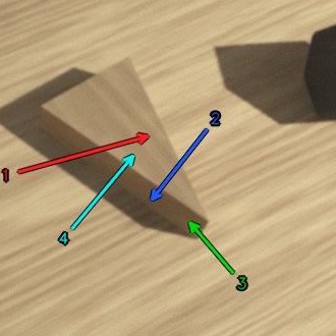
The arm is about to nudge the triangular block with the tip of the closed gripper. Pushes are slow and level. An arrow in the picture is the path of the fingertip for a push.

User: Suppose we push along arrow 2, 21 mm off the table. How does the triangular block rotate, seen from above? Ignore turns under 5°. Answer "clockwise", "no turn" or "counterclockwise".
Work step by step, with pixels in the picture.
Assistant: The push goes from (206, 130) to (152, 199).
In the picture, it goes mostly down.
The center of mass is at (120, 135). Projected to the push's height, it's at (122, 129).
The push's line passes right of the center of mass.
Pushing down, right of the center of mass, turns it clockwise.
Answer: clockwise
